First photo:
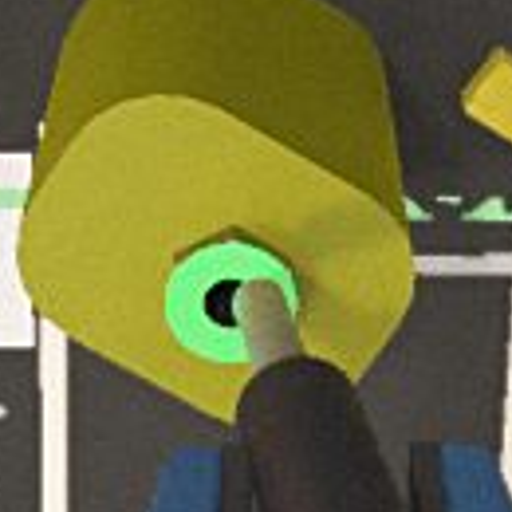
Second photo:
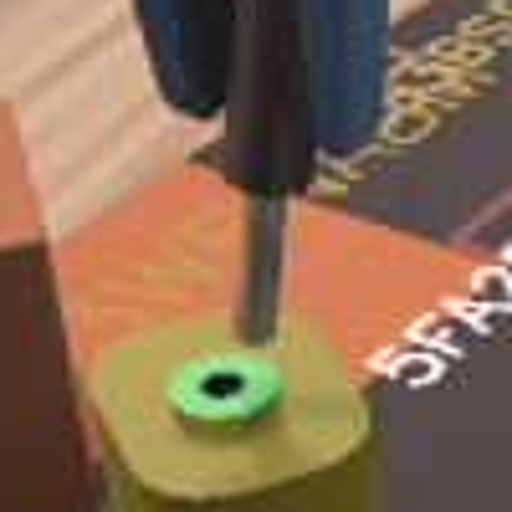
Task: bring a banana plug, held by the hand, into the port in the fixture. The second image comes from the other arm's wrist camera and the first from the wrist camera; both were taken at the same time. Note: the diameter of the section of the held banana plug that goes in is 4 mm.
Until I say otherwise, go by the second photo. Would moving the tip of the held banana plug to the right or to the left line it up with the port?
Left
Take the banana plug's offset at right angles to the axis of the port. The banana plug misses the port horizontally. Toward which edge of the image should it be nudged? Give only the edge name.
left
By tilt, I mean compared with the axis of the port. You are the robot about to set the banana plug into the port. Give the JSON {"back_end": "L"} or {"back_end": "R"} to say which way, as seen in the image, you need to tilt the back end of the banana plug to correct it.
{"back_end": "L"}
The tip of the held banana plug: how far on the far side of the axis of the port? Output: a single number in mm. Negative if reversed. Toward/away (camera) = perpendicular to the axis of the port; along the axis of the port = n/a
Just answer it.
0.7
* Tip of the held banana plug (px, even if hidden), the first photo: (258, 299)
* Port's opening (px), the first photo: (230, 303)
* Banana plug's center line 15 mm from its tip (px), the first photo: (290, 393)
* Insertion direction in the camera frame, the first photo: [0.00, -0.30, 0.96]
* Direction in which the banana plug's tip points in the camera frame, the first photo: [-0.14, -0.20, 0.97]
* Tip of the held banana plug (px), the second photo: (253, 338)
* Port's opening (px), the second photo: (222, 385)
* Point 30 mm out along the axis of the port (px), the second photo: (182, 106)
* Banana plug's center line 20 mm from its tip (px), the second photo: (268, 155)
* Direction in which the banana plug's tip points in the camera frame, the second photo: [-0.18, 0.82, 0.55]
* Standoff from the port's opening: 4.4 mm
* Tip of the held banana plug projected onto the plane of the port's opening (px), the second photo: (258, 376)
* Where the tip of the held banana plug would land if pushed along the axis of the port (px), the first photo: (258, 270)
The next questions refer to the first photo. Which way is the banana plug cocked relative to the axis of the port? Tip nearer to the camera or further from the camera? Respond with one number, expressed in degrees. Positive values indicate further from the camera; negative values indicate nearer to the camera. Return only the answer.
6
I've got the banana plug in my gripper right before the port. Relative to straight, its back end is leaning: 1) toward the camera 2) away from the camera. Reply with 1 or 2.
1
